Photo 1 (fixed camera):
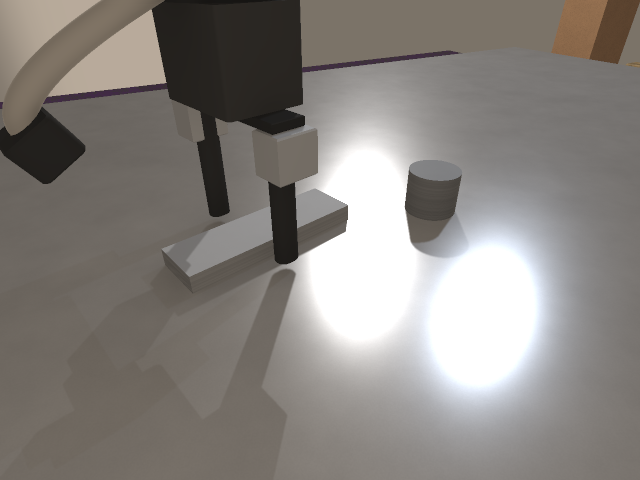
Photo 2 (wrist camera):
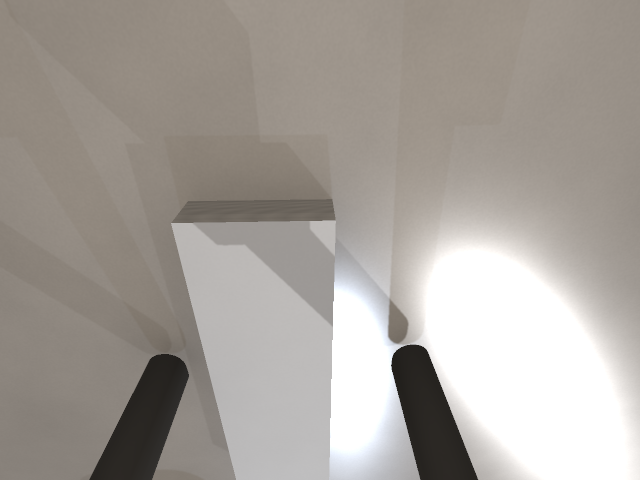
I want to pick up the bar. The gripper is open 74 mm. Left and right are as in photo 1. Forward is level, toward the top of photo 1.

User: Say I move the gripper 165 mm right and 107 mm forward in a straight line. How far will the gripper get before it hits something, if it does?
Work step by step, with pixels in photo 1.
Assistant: Path of the gripper's tip: (250, 233) to (437, 172)
Height above the table: 7 mm to 7 mm
After 114 mm, a finger hits the plastic cylinder at (420, 177).
Answer: About 114 mm
